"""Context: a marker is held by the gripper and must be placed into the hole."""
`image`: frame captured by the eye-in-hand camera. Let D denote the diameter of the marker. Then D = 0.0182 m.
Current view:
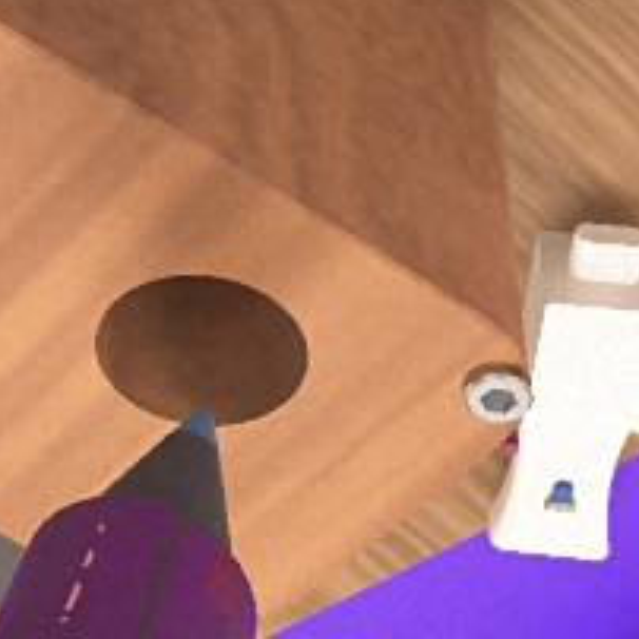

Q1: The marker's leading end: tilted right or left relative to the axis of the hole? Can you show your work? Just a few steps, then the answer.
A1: Leading end at (203, 418)
20 mm back along its center line: (151, 562)
If it were straight, that would be at (190, 614)
The difference has a component of 42.4 px left
At about 12.99 px/mm, that's 42.4 / 12.99 = 3.3 mm
Its tail end leans asin(3.3 / 20) = 9° that way, so its leading end points right
Final answer: Right

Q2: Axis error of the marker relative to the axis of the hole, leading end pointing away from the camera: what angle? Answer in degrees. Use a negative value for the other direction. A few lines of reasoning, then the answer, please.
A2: If it were straight, the marker would be seen about 48° from end-on
It's seen about 35° from end-on
Its tail end leans 48 - 35 = 13° towards the camera, so its leading end points away from the camera
Final answer: +13

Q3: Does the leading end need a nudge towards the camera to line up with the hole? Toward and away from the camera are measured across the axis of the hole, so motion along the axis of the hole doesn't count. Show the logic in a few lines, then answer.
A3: Leading end at (203, 418), hole at (200, 352)
Gap along the axis ≈ 9.1 mm
Pushed straight in, it lands at (208, 341)
Its miss has a component of 12.5 px towards the camera
Scale that way ≈ 7.89 px/mm
Offset = 12.5 / 7.89 = 1.6 mm
Final answer: No
